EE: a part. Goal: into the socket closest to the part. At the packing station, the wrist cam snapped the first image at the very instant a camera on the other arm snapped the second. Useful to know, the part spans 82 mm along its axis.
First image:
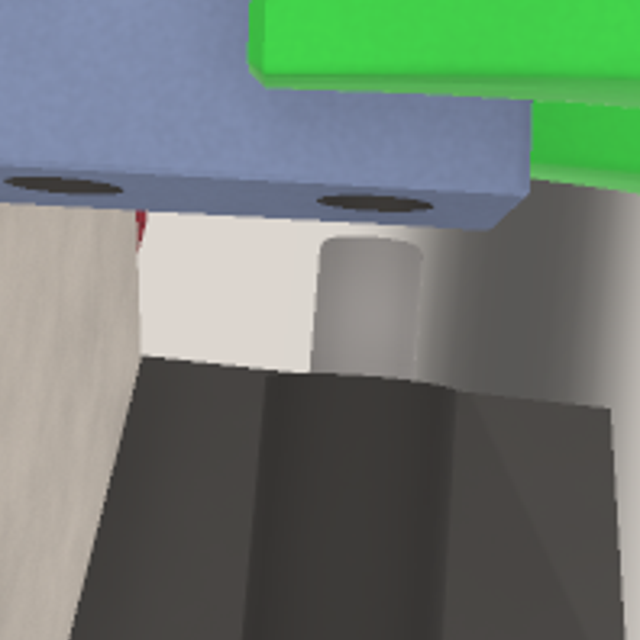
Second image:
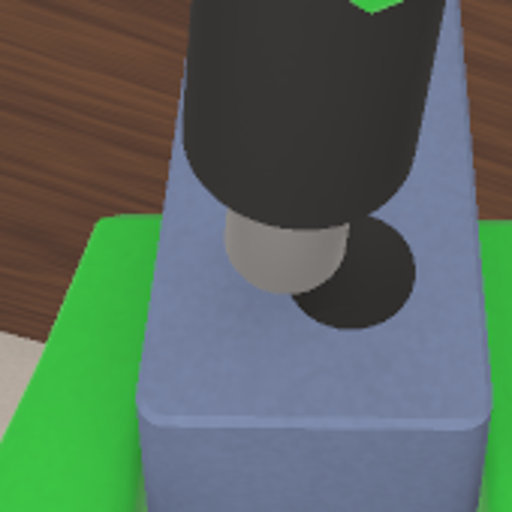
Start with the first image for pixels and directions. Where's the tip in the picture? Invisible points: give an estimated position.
(371, 246)

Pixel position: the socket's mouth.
(375, 203)

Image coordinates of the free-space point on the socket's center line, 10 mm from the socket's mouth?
(368, 331)

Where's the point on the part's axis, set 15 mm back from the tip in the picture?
(357, 433)

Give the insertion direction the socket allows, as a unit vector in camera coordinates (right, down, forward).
[0.05, -0.98, 0.17]

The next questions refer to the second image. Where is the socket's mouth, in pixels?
(350, 268)

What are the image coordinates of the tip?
(284, 242)

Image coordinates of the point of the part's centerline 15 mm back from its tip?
(305, 88)

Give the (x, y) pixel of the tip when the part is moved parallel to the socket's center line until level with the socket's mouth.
(284, 268)

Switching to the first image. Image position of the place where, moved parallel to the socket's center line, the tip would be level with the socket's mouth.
(373, 211)

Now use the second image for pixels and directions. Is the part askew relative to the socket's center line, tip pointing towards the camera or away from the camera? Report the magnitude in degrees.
1 degree towards

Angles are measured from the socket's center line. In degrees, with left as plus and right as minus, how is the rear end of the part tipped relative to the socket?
-5°

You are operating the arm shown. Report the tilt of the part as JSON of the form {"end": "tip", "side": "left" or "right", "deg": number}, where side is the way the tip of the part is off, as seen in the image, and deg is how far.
{"end": "tip", "side": "left", "deg": 5}
